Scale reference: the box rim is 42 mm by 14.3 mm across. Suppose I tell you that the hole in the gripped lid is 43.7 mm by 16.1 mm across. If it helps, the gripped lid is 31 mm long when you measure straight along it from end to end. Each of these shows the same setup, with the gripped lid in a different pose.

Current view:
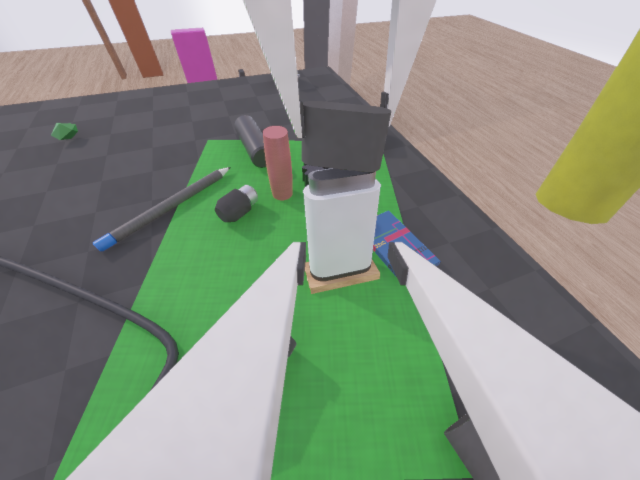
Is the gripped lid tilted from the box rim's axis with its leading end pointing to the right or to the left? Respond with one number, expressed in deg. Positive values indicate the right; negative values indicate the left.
-4.9

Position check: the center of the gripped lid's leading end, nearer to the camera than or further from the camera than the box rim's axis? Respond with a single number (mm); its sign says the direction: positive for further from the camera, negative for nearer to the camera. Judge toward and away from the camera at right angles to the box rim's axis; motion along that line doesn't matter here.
3.4

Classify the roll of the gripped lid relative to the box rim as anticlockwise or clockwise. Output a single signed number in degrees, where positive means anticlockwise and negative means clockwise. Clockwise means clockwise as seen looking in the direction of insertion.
-23.2

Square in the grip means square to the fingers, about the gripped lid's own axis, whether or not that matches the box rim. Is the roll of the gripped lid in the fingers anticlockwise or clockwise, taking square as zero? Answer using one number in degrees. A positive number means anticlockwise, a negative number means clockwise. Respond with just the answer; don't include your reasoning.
-23.2
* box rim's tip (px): (342, 172)
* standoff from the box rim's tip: 4.2 mm

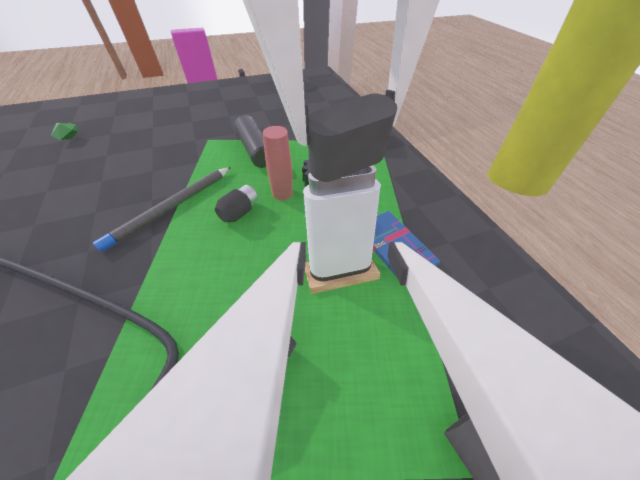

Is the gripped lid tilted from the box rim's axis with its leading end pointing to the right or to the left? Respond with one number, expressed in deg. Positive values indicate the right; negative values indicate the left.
-4.3

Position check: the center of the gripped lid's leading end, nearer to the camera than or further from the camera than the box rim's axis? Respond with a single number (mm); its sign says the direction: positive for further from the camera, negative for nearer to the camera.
0.7

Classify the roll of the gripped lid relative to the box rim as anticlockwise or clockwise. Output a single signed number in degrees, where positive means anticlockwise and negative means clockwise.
13.4

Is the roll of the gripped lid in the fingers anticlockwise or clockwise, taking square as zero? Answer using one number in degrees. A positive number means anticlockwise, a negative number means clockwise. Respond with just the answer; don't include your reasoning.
1.2
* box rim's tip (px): (342, 172)
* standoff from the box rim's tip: 6.7 mm

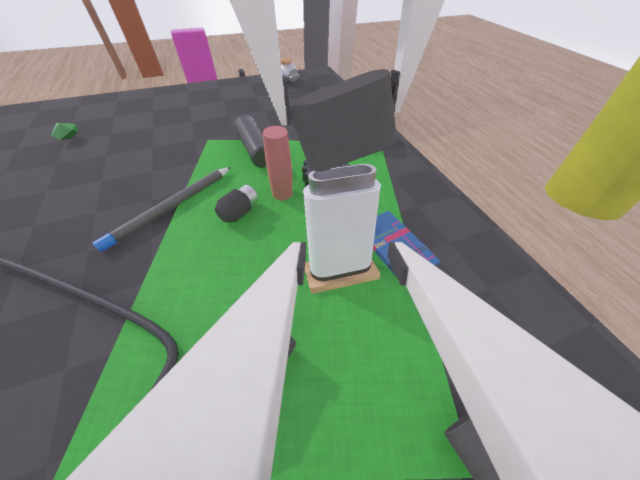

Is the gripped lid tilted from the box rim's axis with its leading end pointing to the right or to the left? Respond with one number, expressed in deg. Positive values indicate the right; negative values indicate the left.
14.6

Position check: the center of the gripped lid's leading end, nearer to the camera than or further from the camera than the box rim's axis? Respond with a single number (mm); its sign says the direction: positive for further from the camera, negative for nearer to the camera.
-12.7

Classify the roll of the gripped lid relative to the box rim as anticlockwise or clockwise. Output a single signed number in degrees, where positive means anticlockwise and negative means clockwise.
-5.5

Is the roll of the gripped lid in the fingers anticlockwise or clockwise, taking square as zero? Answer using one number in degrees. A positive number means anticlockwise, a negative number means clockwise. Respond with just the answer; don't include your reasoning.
-5.6
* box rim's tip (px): (342, 172)
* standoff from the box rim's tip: 17.3 mm

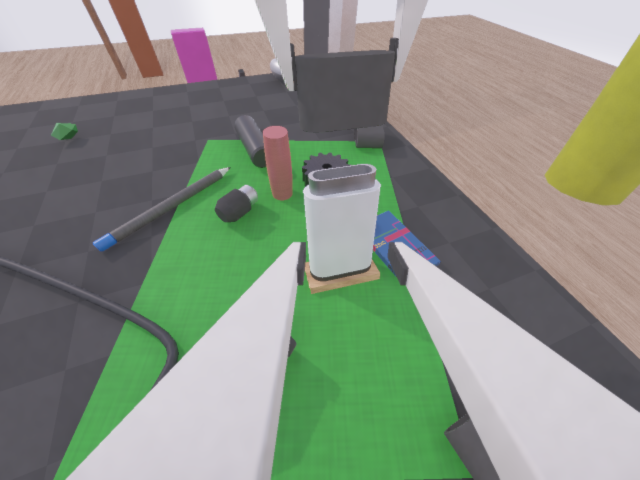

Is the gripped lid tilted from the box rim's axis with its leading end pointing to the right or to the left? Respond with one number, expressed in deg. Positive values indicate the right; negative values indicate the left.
0.0

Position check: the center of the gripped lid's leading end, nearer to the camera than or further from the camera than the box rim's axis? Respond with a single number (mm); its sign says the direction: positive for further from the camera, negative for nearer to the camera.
0.0

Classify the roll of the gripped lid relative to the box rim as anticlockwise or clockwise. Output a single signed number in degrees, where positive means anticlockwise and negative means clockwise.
0.0

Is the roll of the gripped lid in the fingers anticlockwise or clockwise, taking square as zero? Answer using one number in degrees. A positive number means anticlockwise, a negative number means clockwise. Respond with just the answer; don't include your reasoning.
0.0
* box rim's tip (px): (342, 172)
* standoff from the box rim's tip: 27.9 mm

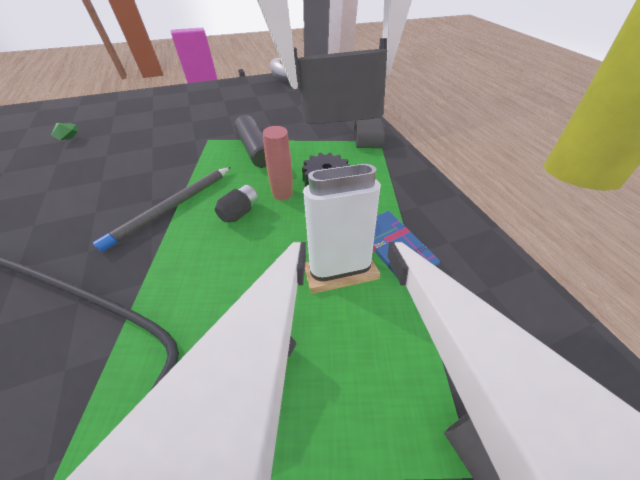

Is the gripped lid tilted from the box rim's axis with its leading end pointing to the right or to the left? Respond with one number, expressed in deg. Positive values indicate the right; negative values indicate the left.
3.2

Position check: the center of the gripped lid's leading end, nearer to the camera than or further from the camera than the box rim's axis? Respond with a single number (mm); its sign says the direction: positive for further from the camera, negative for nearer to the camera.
19.8

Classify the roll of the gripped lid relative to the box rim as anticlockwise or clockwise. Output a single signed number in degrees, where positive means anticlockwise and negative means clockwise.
-14.7

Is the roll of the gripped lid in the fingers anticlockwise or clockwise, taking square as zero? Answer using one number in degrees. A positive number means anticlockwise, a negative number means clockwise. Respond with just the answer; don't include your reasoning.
-14.8
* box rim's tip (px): (342, 172)
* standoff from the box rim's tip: 26.1 mm

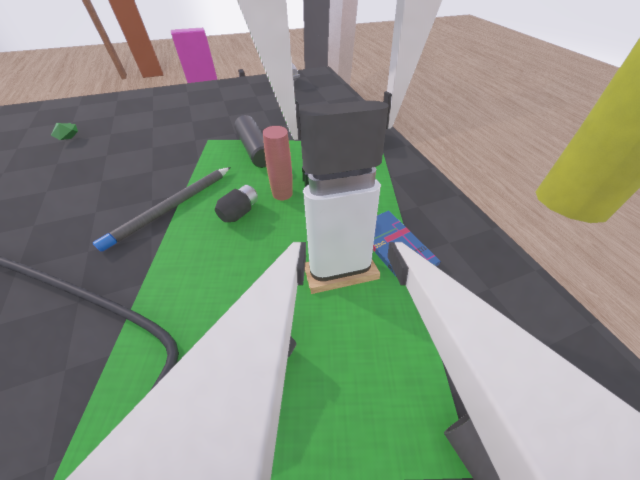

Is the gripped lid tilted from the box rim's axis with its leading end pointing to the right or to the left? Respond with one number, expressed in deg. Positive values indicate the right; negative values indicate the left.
0.0

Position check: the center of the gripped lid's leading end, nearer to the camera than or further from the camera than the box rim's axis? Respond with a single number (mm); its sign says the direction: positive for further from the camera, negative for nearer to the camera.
0.1

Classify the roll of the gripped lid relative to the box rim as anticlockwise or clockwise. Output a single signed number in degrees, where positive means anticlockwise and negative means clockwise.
0.0

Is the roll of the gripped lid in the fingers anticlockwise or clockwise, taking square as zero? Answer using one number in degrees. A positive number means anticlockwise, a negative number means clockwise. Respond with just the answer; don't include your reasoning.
0.0
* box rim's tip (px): (342, 172)
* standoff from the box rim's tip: 4.9 mm

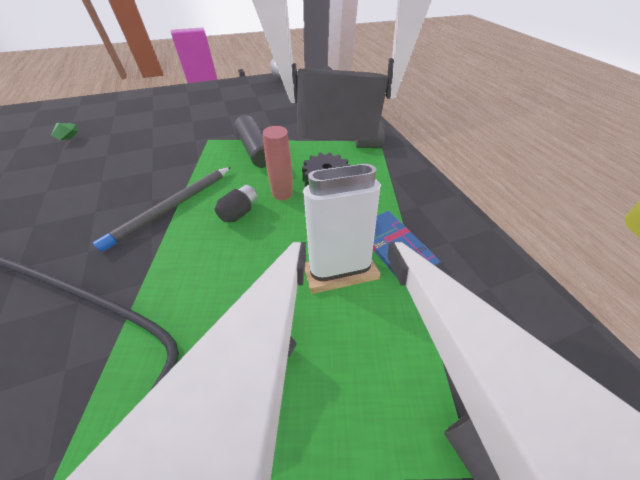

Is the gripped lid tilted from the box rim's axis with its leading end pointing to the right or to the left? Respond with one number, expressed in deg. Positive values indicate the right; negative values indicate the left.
-5.6

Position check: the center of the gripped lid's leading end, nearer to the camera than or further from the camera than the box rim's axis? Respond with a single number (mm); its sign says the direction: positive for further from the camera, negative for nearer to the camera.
10.2

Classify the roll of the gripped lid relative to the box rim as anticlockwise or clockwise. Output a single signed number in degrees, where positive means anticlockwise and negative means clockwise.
-5.8

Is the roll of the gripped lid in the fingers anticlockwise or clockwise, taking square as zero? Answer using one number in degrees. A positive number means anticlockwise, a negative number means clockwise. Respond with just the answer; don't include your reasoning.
11.2
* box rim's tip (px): (342, 172)
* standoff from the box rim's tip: 19.0 mm

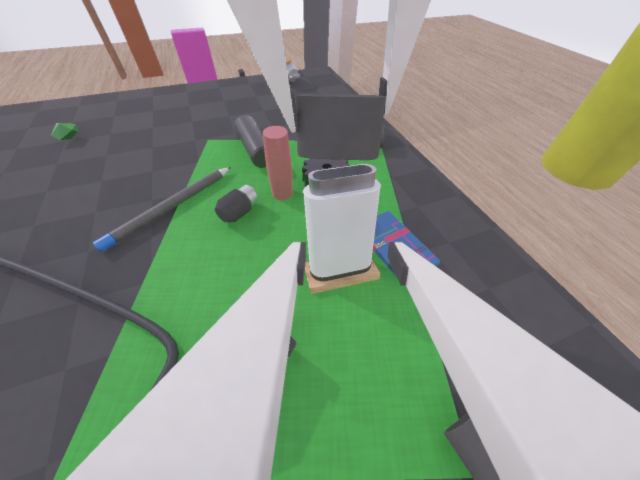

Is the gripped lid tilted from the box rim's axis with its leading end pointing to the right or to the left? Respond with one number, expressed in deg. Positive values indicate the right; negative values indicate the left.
-1.9

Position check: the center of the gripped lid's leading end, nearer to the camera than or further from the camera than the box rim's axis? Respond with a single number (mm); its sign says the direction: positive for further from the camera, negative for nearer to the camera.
2.7

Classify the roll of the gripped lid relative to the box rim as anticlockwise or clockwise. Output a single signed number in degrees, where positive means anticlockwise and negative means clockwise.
-19.3

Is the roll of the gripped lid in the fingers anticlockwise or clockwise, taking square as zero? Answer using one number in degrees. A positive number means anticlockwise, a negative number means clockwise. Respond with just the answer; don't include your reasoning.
-18.2
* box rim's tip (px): (342, 172)
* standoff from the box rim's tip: 9.5 mm
